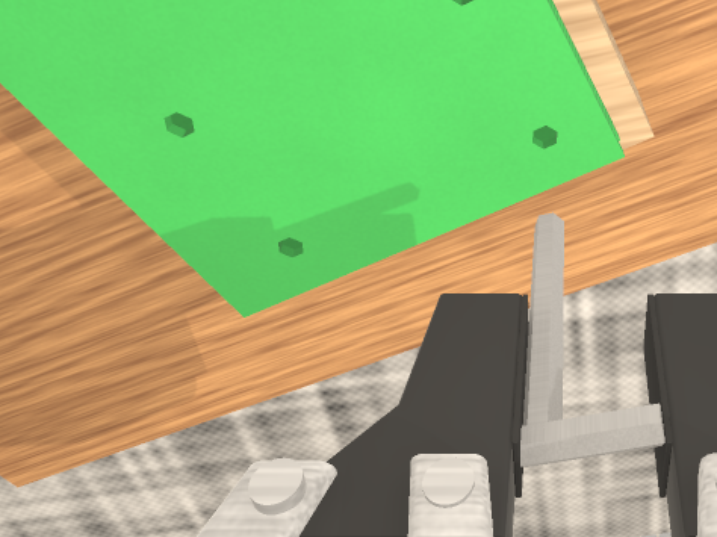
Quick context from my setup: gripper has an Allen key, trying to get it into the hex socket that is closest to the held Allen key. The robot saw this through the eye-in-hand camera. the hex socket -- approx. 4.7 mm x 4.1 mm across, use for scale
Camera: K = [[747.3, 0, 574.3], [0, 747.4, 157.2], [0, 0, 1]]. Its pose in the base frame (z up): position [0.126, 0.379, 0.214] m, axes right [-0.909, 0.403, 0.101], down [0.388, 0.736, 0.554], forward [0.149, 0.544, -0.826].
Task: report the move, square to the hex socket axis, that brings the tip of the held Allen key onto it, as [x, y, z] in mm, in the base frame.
[-1.0, -0.1, 0.0]

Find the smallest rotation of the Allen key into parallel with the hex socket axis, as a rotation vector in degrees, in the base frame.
[-2, -5, 0]

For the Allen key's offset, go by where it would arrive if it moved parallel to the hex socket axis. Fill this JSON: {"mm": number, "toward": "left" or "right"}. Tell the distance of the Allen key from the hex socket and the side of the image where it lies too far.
{"mm": 0.9, "toward": "left"}

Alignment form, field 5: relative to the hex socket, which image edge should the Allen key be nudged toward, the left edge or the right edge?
Right edge

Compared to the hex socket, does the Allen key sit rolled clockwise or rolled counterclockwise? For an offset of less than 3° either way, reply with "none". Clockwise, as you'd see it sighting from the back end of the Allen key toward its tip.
Clockwise

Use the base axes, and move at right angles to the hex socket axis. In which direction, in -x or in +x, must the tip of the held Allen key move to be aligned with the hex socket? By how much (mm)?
-x, 1.0 mm

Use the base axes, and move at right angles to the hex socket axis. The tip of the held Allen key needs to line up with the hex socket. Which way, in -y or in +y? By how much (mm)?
-y, 0.1 mm

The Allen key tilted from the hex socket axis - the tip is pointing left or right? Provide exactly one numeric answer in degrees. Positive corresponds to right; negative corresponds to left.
+5

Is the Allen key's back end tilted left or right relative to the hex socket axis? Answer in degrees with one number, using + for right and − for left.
-5

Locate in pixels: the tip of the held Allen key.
(549, 223)

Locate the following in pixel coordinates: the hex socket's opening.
(544, 137)

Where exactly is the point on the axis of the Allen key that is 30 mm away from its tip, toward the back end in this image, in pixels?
(543, 393)

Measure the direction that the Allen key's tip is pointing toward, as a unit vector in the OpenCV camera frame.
[-0.01, -0.55, 0.83]

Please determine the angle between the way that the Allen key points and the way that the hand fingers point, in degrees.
0°

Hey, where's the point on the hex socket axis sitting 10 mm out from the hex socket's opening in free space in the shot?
(549, 171)

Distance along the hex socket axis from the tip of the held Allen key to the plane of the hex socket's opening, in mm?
22.3 mm

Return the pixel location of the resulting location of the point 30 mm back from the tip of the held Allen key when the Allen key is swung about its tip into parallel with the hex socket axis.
(569, 393)
